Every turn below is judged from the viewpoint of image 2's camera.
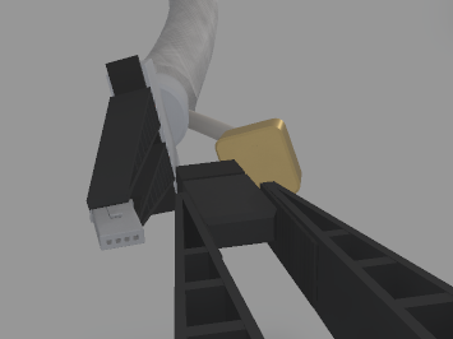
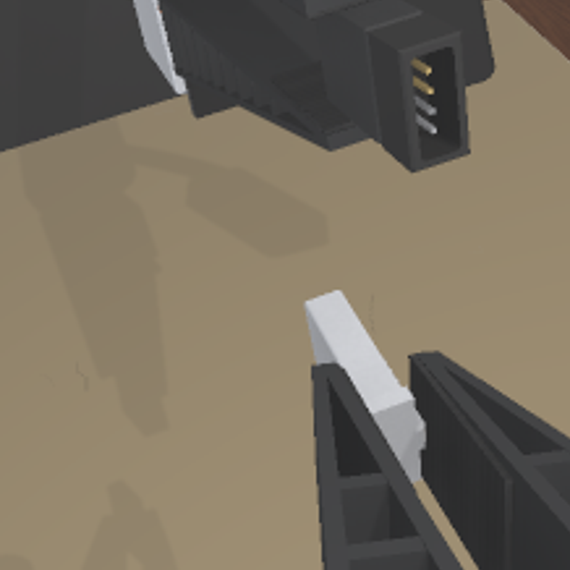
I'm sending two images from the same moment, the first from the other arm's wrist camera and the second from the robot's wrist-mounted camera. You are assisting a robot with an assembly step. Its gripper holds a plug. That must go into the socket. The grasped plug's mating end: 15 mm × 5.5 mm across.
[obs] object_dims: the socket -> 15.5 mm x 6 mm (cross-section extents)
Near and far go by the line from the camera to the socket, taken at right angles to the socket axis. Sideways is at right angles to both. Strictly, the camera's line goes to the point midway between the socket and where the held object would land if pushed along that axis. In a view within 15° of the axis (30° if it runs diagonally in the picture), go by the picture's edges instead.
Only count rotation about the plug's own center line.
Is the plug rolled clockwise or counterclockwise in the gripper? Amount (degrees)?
Counterclockwise, 11°
